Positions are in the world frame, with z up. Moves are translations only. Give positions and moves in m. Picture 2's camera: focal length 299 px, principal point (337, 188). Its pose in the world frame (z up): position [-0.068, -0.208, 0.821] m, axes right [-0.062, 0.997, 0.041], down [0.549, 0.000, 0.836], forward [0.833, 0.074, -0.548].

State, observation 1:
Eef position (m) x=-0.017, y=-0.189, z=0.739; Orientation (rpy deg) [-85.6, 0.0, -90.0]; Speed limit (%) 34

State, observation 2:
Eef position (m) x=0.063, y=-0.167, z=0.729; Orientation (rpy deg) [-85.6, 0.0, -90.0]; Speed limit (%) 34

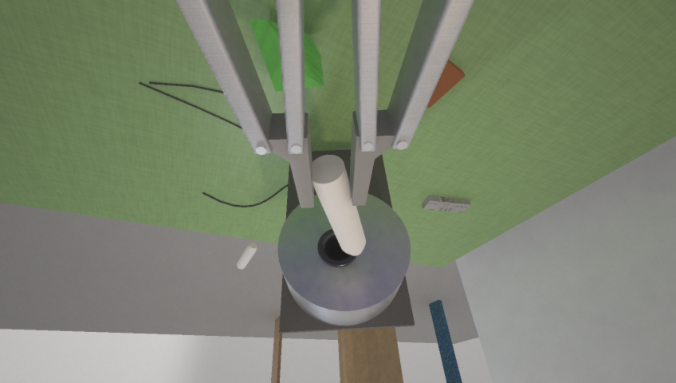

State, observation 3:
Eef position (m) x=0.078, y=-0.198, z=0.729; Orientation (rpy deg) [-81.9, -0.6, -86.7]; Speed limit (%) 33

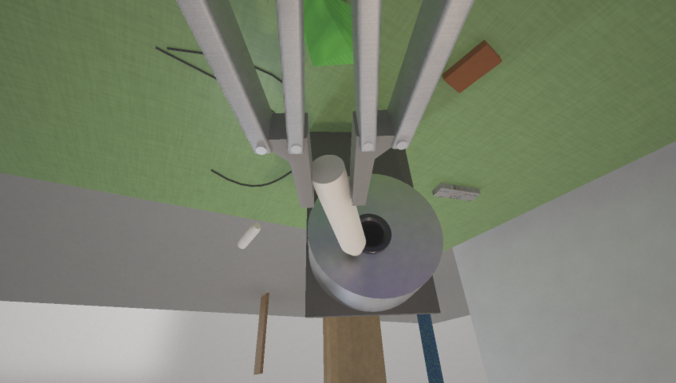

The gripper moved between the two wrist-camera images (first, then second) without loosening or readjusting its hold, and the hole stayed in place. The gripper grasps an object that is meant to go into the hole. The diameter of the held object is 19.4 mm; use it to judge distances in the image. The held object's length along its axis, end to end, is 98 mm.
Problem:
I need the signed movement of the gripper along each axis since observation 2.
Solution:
x=0.015, y=-0.031, z=0.000

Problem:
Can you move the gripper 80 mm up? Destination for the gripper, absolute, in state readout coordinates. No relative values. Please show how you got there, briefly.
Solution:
Now at x=0.078, y=-0.198, z=0.729
Move by x=0.000, y=0.000, z=0.080
x: 0.078 + 0.000 = 0.078
y: -0.198 + 0.000 = -0.198
z: 0.729 + 0.080 = 0.809
=> x=0.078, y=-0.198, z=0.809
